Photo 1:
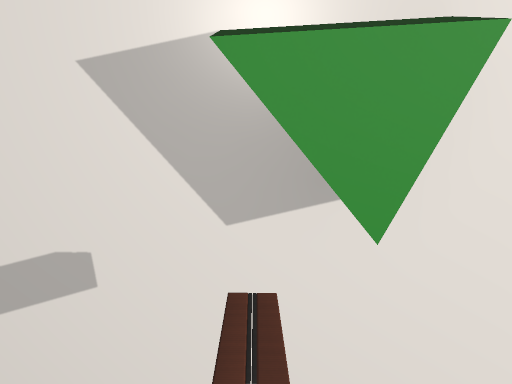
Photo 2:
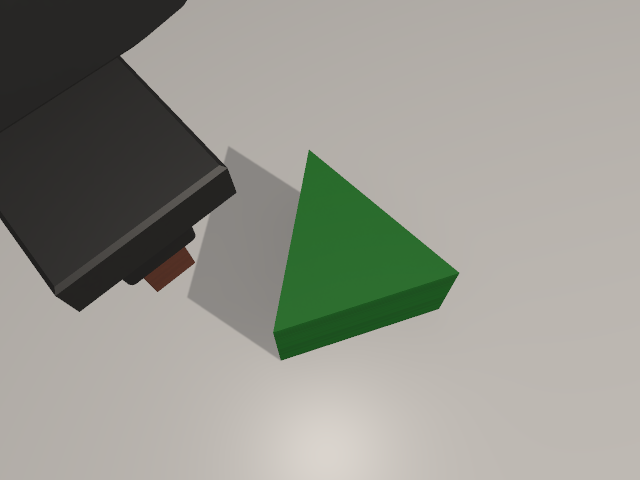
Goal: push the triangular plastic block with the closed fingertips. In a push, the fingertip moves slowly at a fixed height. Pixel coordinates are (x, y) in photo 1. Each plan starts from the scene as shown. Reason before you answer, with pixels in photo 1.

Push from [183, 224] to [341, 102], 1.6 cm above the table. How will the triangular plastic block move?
Center of mass: [352, 95]
Looking along the push, its line passes 0.1 cm right of the center of mass.
That leaves almost no lever to turn it.
Answer: It slides along with almost no turn.

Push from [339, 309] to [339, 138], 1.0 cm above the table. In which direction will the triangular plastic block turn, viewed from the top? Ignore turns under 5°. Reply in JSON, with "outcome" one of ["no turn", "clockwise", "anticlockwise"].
Center of mass: [352, 95]
Looking along the push, its line passes 0.2 cm left of the center of mass.
The fingertip meets that side 54° from head-on, so it slides along it, and the force ends up right of the center of mass.
That turns it counterclockwise.
Answer: {"outcome": "anticlockwise"}

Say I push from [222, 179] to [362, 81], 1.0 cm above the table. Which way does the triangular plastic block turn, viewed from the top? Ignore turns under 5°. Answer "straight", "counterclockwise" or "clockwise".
Center of mass: [352, 95]
The line of the push goes through the center of mass.
That leaves almost no lever to turn it.
Answer: straight
